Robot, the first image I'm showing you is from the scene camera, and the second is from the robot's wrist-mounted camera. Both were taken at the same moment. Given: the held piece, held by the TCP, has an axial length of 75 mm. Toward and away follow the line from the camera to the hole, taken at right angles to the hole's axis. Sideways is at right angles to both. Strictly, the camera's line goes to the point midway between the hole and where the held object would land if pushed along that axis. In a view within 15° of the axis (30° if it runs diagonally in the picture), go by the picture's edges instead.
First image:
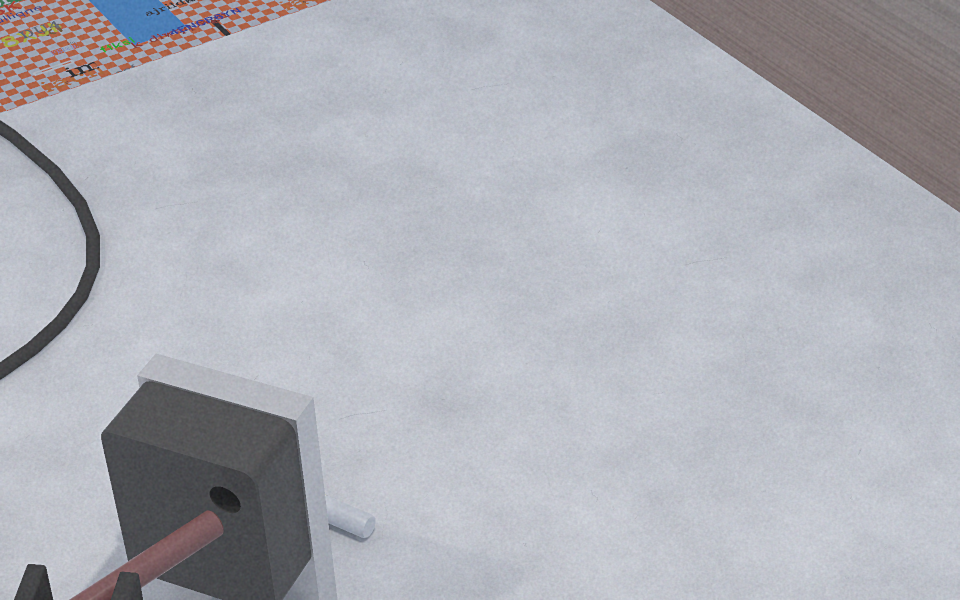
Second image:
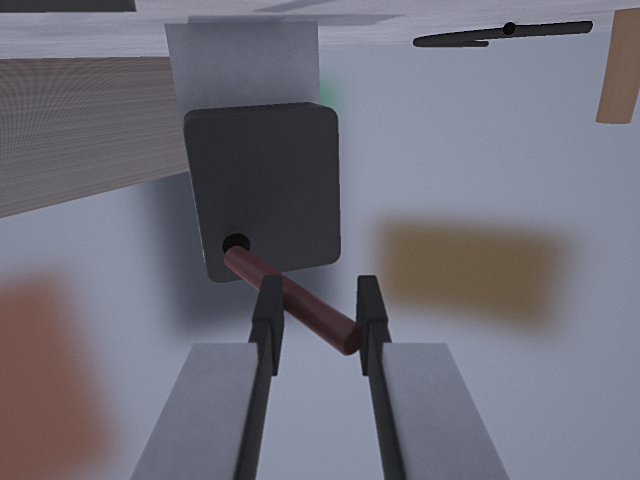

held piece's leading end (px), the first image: [215, 521]
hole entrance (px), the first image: [225, 499]
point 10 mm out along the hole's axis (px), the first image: [211, 518]
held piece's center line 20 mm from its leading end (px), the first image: [170, 551]
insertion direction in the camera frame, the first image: [0.40, -0.59, 0.70]
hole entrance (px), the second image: [236, 246]
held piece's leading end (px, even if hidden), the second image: [234, 256]
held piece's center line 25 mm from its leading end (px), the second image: [265, 278]
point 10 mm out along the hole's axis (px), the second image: [239, 255]
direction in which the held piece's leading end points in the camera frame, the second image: [-0.63, -0.31, 0.71]
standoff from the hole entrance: 11 mm
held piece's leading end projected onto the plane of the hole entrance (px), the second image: [231, 247]
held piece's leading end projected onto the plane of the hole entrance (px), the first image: [230, 501]

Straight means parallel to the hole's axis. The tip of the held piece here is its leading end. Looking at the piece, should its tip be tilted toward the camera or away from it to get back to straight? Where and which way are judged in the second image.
away

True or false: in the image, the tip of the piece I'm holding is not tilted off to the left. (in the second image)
False

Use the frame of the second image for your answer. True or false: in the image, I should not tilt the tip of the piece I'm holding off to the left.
True

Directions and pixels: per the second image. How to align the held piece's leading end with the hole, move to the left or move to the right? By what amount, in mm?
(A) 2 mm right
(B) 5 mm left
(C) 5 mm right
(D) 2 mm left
A
